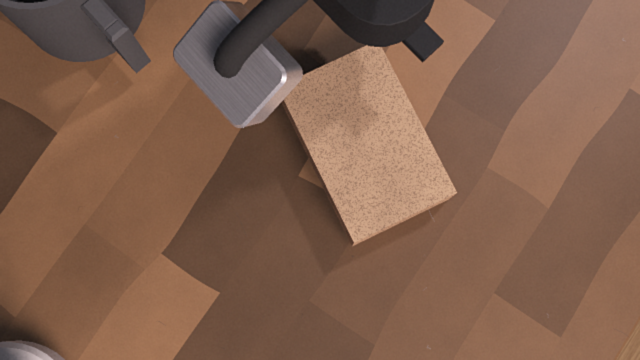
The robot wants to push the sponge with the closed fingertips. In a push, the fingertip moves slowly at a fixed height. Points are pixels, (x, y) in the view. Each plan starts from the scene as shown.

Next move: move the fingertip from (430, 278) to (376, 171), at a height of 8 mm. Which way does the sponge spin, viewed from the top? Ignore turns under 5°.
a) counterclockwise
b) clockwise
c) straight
c

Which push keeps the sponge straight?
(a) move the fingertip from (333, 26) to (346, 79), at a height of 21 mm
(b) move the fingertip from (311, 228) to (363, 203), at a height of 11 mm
(a)

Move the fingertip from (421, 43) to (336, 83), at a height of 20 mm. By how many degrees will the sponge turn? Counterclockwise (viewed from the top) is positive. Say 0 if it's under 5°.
27

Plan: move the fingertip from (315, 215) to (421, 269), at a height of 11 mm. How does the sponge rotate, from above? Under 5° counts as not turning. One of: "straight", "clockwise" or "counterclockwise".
counterclockwise

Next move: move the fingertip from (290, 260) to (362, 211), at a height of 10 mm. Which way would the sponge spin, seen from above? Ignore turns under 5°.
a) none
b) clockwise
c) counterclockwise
c

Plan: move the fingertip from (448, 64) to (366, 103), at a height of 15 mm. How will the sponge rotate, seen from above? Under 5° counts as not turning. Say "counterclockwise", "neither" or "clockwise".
counterclockwise

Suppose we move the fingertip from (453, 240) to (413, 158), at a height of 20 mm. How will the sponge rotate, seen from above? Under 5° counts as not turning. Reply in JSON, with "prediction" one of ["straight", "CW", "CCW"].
{"prediction": "CCW"}
